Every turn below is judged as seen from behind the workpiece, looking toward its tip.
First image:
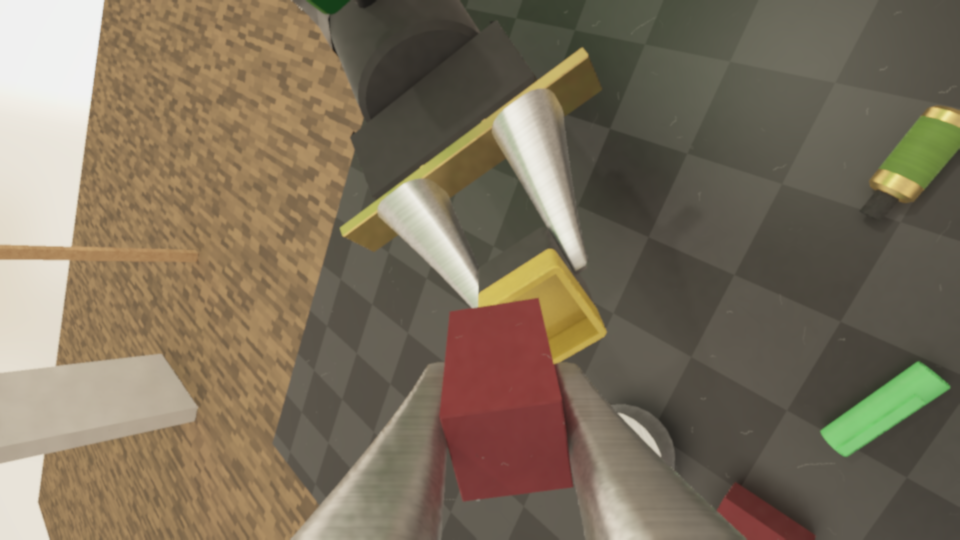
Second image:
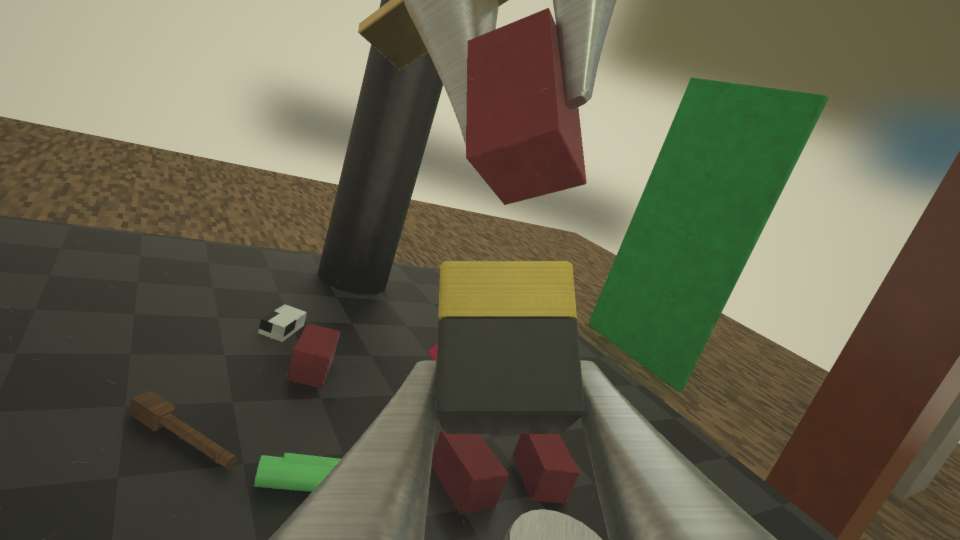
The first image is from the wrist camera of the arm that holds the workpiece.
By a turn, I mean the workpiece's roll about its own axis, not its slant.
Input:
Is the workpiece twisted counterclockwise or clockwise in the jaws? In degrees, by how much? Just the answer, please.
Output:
Counterclockwise, 10 deg
